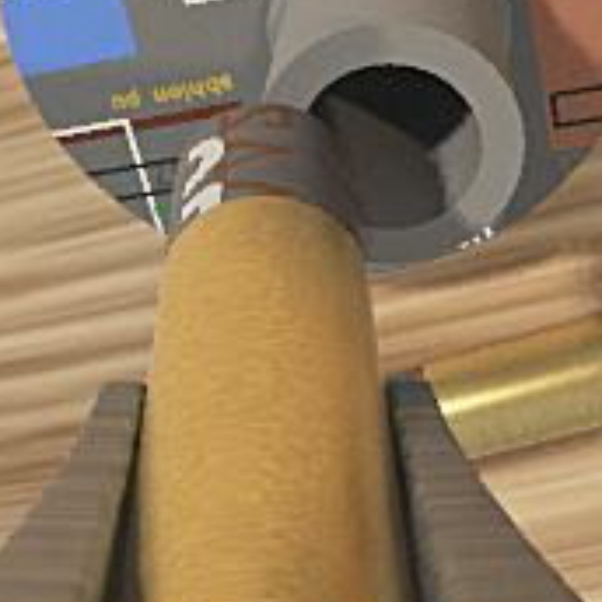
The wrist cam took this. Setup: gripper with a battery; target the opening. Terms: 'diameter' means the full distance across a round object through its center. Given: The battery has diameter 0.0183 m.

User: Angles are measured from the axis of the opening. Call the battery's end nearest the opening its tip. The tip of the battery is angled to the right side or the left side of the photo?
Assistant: It is angled to the left side.
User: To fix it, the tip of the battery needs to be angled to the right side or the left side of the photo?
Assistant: It needs to be angled to the right side.
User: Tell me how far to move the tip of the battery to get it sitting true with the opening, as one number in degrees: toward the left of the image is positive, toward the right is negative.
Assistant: -6°
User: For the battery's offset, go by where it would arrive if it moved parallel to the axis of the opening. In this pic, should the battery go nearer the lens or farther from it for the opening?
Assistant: Nearer
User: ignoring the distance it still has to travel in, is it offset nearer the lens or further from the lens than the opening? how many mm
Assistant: further from the lens, 4 mm
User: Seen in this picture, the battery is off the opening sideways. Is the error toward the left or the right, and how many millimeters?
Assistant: Toward the left, 13 mm
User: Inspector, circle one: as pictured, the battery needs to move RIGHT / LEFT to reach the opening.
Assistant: Right
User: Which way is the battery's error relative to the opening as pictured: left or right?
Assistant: Left
